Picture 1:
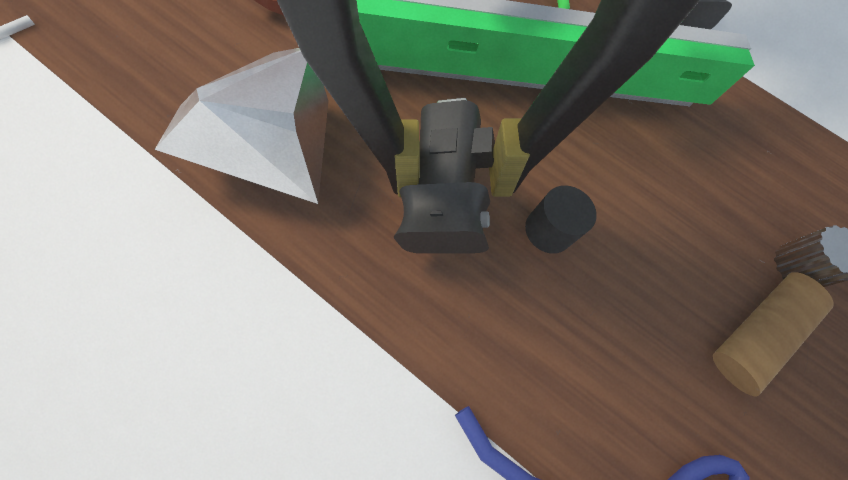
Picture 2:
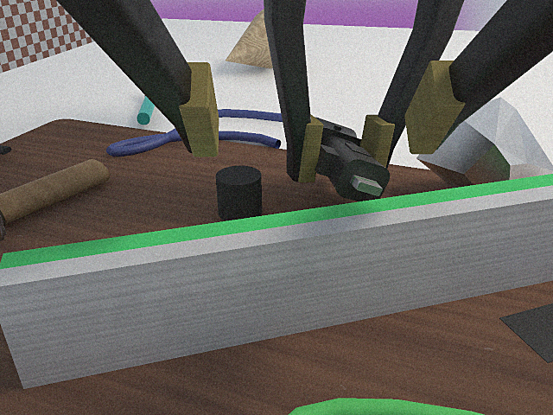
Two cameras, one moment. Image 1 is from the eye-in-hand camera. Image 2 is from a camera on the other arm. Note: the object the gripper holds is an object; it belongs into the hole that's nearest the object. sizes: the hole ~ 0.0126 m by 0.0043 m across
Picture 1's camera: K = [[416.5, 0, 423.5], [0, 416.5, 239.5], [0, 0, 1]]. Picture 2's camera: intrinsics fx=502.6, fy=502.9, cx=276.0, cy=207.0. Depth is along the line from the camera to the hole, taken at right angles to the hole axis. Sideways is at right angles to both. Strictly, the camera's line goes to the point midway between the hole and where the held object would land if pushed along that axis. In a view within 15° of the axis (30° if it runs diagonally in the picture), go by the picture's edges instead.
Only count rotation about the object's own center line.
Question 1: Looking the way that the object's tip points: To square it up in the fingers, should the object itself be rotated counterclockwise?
no
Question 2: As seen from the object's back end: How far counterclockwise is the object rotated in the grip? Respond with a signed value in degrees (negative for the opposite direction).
16
